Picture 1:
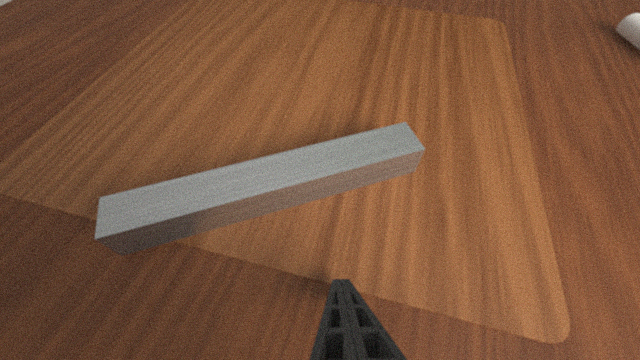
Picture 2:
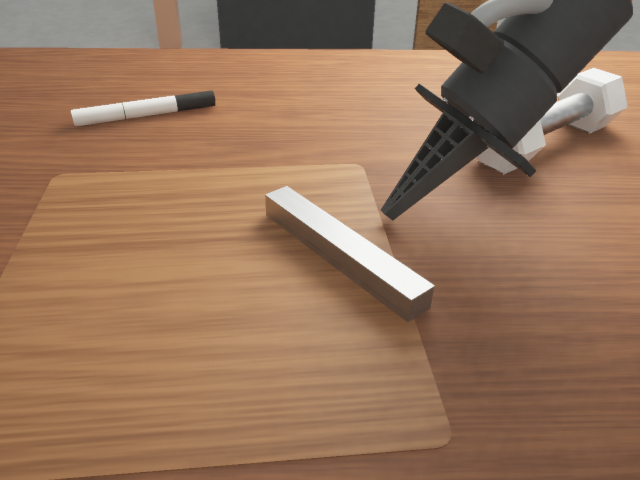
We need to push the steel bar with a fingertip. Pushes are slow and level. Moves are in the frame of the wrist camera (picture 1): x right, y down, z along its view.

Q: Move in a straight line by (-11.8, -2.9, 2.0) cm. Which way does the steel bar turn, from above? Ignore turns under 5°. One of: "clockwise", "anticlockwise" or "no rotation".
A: clockwise

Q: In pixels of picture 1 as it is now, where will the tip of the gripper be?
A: (91, 213)

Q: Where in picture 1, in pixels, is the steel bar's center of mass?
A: (275, 183)

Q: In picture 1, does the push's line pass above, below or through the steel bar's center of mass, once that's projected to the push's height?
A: Below it

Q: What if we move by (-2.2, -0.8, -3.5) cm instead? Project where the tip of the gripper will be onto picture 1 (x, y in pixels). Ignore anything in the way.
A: (271, 311)

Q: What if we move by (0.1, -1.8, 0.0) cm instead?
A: (342, 248)

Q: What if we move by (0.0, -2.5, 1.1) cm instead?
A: (338, 225)
